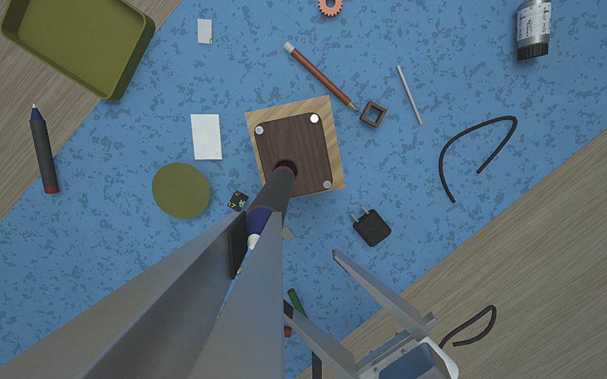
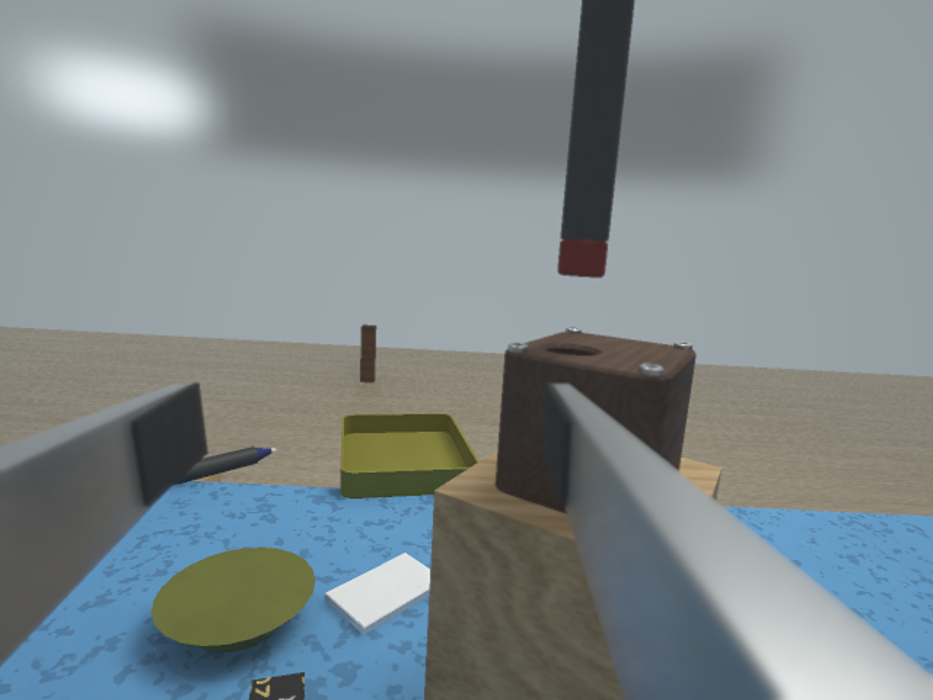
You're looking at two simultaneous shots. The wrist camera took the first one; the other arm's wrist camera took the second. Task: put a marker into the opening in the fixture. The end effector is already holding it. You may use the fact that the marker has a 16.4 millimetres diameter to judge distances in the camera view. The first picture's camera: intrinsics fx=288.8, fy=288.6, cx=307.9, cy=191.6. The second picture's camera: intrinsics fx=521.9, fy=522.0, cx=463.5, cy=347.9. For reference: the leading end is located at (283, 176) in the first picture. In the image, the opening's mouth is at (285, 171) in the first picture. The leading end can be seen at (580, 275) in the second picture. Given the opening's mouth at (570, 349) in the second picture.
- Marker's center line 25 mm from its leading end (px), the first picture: (280, 183)
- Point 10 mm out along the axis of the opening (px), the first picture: (284, 173)
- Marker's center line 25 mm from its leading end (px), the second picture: (588, 202)
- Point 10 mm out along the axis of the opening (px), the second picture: (573, 321)
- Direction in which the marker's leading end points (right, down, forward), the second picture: [-0.06, 0.98, 0.19]
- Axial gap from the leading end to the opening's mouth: 26.2 mm
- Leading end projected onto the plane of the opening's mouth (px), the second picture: (573, 349)
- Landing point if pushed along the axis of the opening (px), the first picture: (286, 170)
